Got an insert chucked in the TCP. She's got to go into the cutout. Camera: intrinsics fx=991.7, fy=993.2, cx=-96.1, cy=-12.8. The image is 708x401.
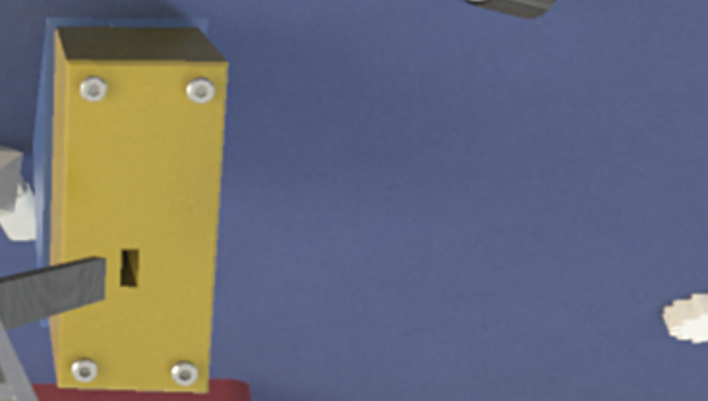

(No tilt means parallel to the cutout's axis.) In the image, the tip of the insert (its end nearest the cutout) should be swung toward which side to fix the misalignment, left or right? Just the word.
left

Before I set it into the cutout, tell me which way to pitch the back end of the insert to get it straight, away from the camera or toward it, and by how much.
Away from the camera by 28°

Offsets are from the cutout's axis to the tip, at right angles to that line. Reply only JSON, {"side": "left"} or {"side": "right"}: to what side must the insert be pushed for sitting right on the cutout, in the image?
{"side": "right"}

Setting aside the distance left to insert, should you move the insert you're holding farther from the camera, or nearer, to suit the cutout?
Farther

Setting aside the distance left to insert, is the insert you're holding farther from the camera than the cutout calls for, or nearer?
Nearer

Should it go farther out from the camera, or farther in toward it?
Farther out from the camera, 11.0 mm.
